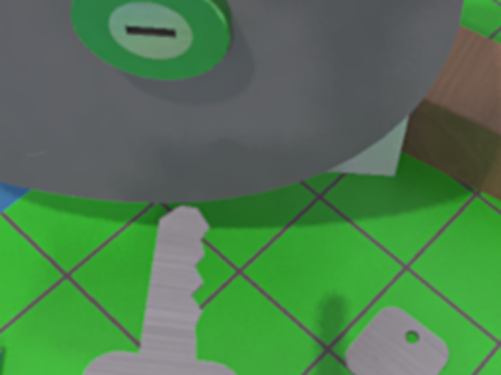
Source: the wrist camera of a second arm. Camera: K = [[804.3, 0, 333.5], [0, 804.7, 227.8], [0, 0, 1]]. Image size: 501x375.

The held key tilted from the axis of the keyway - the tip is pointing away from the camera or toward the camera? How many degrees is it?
0°

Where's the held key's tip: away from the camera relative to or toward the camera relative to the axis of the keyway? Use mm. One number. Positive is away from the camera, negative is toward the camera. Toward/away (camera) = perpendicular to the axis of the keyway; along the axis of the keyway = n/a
2.1

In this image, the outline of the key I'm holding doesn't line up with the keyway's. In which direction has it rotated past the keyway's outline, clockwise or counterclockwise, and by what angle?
Clockwise, 12°.

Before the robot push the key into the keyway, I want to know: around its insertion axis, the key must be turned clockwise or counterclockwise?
Counterclockwise

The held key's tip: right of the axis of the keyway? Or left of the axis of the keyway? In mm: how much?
right, 10.6 mm
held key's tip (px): (188, 209)
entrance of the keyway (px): (150, 31)
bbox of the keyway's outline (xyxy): [124, 25, 176, 37]
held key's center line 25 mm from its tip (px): (167, 359)
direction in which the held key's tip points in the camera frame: [0.04, -0.88, 0.47]
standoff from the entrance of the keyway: 32.6 mm
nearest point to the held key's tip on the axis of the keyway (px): (121, 192)
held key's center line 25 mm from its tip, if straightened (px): (167, 359)
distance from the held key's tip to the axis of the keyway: 10.8 mm
